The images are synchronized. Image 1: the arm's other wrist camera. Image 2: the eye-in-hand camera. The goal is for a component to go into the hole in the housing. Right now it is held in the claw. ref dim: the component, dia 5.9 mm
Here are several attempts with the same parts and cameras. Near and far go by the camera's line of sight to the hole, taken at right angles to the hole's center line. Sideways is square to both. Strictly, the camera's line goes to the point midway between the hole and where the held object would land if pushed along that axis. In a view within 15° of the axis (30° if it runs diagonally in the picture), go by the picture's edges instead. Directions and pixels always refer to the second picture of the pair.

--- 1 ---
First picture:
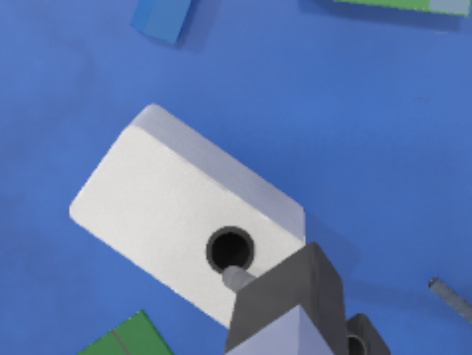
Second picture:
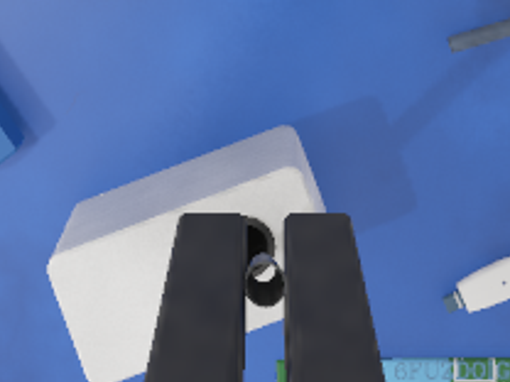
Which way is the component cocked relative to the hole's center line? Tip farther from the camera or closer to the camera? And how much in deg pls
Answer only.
Farther, 21°

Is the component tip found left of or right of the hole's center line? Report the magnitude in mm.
Right, 4 mm

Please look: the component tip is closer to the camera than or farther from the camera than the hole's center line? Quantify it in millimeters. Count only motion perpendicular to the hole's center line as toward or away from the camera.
Farther, 1 mm

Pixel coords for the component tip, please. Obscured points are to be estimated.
(263, 268)

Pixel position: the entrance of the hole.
(244, 248)

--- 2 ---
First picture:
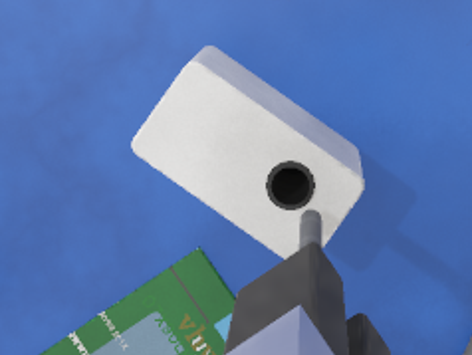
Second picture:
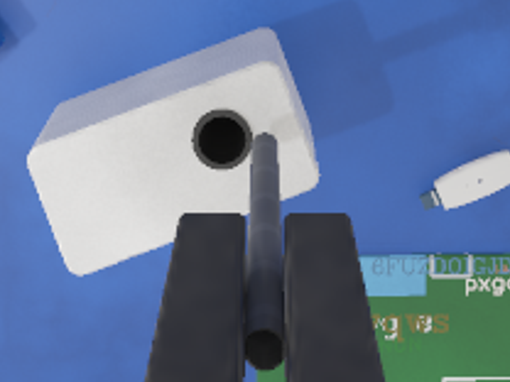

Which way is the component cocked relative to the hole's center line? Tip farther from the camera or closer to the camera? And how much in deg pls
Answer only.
Farther, 1°

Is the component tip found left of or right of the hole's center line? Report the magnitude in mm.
Right, 9 mm

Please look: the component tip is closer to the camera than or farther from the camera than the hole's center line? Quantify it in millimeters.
Closer, 1 mm

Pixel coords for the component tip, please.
(264, 145)

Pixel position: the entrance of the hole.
(222, 140)

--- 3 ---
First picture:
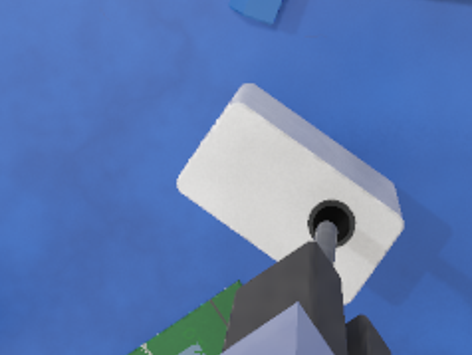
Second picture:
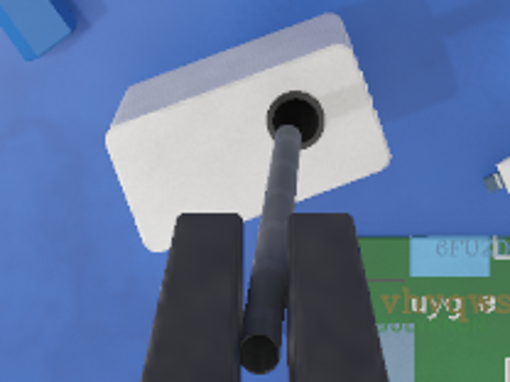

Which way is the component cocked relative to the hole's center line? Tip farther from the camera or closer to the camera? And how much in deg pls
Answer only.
0°

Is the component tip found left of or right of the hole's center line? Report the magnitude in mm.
Left, 2 mm

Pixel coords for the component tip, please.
(288, 138)

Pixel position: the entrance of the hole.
(295, 121)

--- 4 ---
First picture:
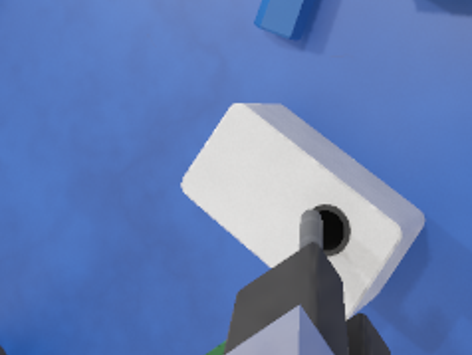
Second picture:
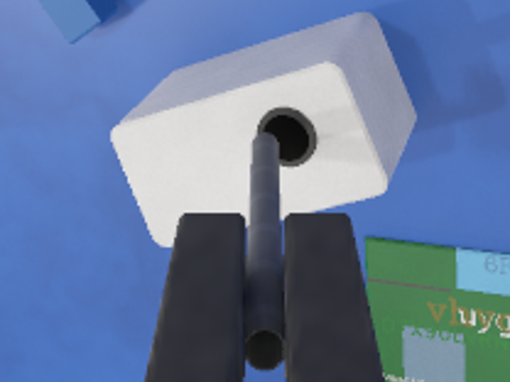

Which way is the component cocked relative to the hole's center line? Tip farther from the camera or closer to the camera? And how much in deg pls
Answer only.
Farther, 18°

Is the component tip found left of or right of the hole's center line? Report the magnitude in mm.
Left, 3 mm

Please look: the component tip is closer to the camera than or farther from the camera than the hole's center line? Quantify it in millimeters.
Farther, 4 mm

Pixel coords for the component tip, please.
(264, 145)

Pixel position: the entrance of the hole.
(285, 138)

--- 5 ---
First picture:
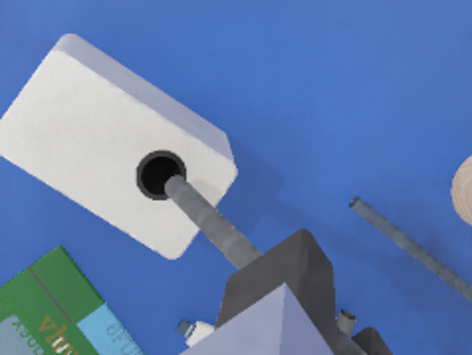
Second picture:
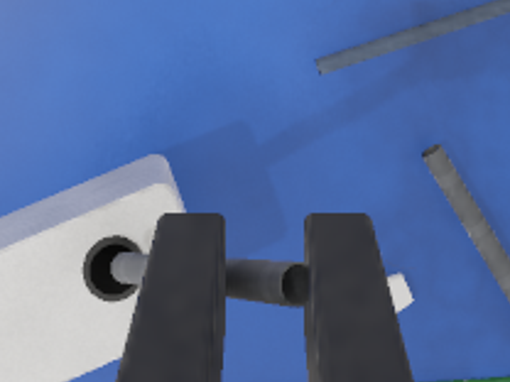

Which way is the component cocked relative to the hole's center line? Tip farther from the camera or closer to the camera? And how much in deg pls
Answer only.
Farther, 14°

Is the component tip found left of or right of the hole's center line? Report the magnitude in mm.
Right, 2 mm

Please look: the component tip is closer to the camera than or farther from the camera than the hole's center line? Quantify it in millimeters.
Closer, 3 mm

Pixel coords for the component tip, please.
(124, 267)

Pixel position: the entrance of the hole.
(114, 269)
